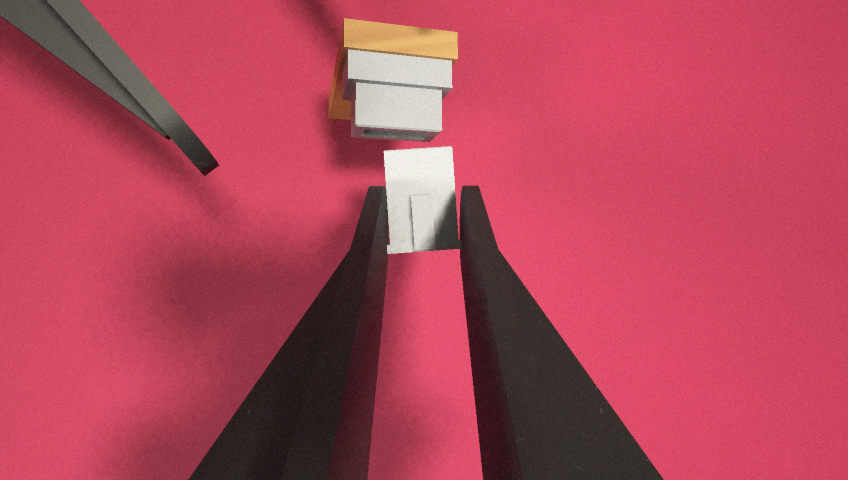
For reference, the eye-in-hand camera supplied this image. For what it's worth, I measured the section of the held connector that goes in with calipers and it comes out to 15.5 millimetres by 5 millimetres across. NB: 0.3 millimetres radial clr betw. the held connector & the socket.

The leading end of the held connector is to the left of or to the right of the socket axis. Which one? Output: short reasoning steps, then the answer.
Tip at (417, 150), socket at (395, 134)
Gap along the axis ≈ 5.9 mm
Pushed straight in, it lands at (417, 125)
Its miss has a component of 22.1 px right
Scale that way ≈ 4.17 px/mm
Offset = 22.1 / 4.17 = 5.3 mm
Final answer: Right
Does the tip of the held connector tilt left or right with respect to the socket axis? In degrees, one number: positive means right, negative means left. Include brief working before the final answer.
Tip at (417, 150)
20 mm back along its center line: (423, 236)
If it were straight, that would be at (418, 236)
The difference has a component of 5.9 px right
At about 4.36 px/mm, that's 5.9 / 4.36 = 1.4 mm
Its tail end leans asin(1.4 / 20) = 4° that way, so its tip points left
Final answer: -4
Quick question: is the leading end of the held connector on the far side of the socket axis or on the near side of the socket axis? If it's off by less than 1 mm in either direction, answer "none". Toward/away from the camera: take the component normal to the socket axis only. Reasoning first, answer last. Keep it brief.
Tip at (417, 150), socket at (395, 134)
Gap along the axis ≈ 5.9 mm
Pushed straight in, it lands at (417, 125)
Its miss has a component of 9.9 px to the near side
Scale that way ≈ 1.2 px/mm
Offset = 9.9 / 1.2 = 8.2 mm
Final answer: Near side
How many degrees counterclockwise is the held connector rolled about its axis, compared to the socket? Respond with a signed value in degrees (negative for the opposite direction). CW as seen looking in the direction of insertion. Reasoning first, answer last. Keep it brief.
Across its tip, its midline runs from (384, 152) to (451, 147)
Matched to the socket, that would run from (384, 150) to (449, 149)
So it's rolled about 13° counterclockwise
Final answer: +13
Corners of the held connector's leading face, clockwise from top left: (383, 150), (452, 145), (450, 150), (384, 154)
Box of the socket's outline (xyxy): [361, 129, 429, 139]
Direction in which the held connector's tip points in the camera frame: [-0.07, -1.00, 0.01]
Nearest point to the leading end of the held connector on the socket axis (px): (395, 158)
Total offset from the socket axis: 9.8 mm
